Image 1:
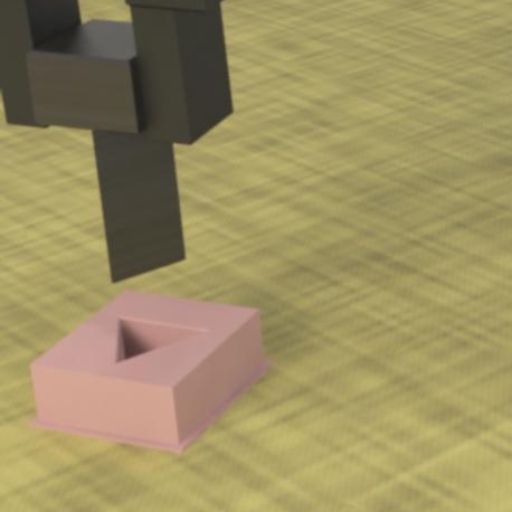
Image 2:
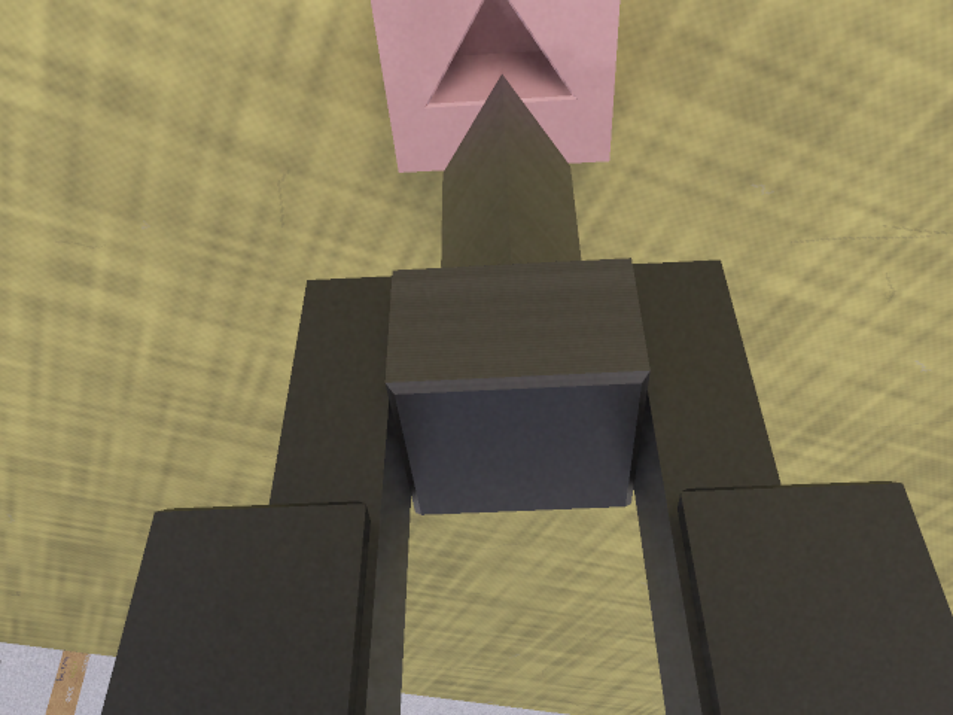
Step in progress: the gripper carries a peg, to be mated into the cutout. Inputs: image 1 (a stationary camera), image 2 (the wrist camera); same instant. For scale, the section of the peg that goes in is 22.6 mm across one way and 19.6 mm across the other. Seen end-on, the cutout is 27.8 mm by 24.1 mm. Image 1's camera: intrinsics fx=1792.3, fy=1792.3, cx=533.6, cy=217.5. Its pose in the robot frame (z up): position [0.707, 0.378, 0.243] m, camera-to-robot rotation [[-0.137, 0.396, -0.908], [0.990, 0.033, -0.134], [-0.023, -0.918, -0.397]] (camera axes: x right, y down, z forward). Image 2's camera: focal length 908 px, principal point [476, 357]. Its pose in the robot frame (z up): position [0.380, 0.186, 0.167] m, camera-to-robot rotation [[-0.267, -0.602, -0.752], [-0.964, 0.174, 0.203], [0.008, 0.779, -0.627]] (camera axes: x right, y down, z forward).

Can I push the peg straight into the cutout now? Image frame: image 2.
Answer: Yes. It's lined up and straight, so slide it straight in.
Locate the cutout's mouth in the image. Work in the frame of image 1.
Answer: [147, 336]
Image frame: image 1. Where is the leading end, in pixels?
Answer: [137, 265]
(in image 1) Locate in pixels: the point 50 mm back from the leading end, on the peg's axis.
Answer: [116, 91]
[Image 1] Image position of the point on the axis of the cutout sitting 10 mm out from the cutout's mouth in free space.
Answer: [143, 303]
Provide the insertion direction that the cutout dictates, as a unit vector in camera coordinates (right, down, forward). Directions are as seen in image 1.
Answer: [0.02, 0.92, 0.40]
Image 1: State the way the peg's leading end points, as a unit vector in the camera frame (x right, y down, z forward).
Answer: [0.03, 0.92, 0.40]
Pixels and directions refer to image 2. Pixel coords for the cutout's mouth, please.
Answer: [498, 64]
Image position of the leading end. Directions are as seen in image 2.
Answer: [504, 137]
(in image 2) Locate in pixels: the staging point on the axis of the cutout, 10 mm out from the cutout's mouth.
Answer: [499, 97]
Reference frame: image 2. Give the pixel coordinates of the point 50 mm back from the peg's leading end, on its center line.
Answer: [516, 366]
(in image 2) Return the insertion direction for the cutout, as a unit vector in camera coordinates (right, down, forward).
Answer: [-0.01, -0.78, 0.63]
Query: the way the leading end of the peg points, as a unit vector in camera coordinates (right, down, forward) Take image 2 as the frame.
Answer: [-0.01, -0.78, 0.63]
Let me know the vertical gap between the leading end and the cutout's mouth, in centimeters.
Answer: 2.13 cm
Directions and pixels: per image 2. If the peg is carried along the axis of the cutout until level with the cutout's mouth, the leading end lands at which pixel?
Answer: [501, 65]
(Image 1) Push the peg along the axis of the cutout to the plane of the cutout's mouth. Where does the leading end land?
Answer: [146, 335]
